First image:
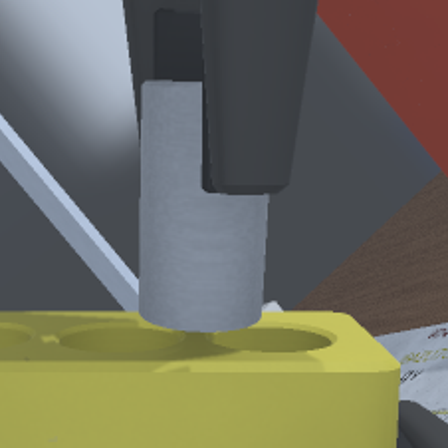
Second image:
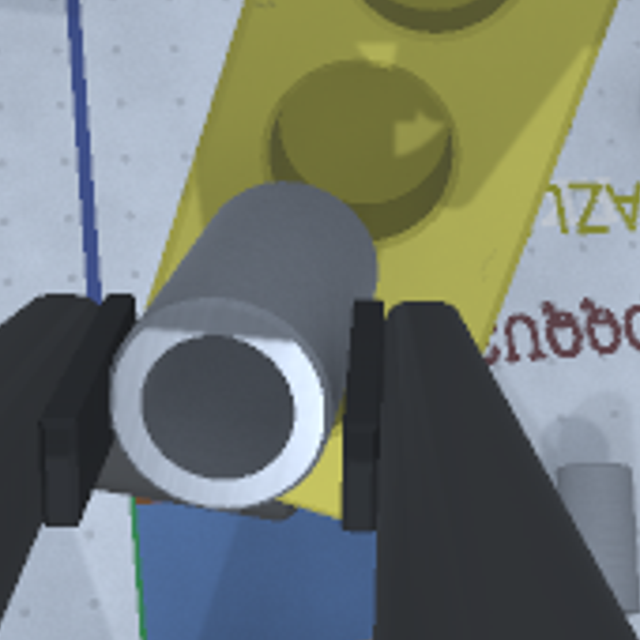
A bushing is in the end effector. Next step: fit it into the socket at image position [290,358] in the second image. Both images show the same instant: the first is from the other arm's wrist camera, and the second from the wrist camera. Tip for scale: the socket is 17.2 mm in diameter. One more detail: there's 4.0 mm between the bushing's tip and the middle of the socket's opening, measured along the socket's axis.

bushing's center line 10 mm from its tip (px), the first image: (202, 240)
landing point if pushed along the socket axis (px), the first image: (199, 341)
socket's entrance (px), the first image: (270, 335)
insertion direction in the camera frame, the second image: [-0.01, -0.24, 0.97]
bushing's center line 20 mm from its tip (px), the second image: (245, 353)
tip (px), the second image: (288, 268)
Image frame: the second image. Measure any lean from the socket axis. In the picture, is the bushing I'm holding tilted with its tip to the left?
No
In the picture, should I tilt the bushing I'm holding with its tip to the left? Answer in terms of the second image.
Yes
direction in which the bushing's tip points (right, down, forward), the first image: [-0.02, 0.96, 0.27]
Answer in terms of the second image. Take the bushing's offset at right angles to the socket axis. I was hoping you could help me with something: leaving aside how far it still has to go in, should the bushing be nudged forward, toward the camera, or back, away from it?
back
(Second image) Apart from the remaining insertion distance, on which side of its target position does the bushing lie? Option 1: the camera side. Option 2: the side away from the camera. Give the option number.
1
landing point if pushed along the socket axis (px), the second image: (291, 254)
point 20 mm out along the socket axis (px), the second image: (272, 454)
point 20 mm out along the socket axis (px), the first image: (273, 192)
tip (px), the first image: (200, 312)
